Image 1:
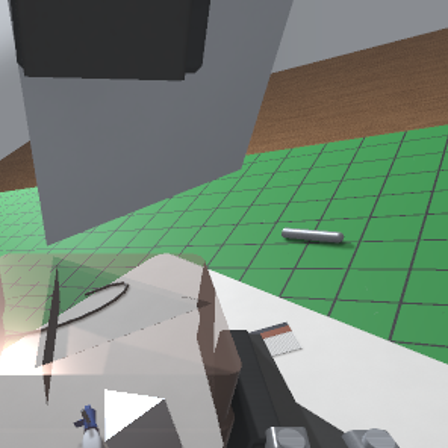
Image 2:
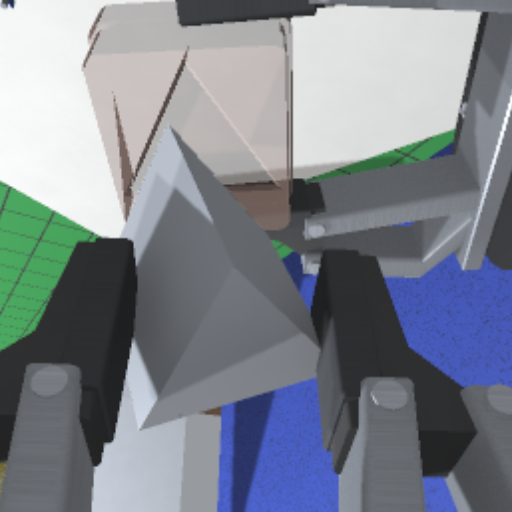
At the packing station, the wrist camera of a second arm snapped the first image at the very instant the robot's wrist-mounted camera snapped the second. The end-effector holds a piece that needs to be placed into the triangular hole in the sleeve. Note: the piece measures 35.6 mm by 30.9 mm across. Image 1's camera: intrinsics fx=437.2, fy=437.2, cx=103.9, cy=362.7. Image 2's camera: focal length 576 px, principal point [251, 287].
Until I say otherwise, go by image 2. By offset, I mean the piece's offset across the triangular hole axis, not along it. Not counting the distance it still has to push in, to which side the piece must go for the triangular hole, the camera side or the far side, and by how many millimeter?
To the far side, 2 mm.
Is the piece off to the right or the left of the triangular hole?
It's off to the left.
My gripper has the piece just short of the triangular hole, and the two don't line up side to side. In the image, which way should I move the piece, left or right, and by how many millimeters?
Right, 1 mm
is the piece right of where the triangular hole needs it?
no
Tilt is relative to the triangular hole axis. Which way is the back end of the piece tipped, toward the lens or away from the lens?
Toward the lens
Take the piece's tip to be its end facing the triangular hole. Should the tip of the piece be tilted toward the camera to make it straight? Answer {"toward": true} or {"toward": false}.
{"toward": true}
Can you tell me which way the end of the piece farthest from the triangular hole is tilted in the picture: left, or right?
Right
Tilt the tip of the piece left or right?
Right
